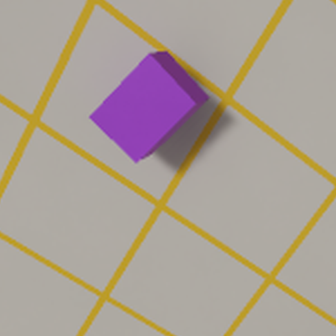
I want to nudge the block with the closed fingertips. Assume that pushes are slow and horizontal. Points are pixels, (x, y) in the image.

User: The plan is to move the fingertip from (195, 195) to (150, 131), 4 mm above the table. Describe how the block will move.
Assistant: It slides, and turns clockwise by about 35° (seen from above).
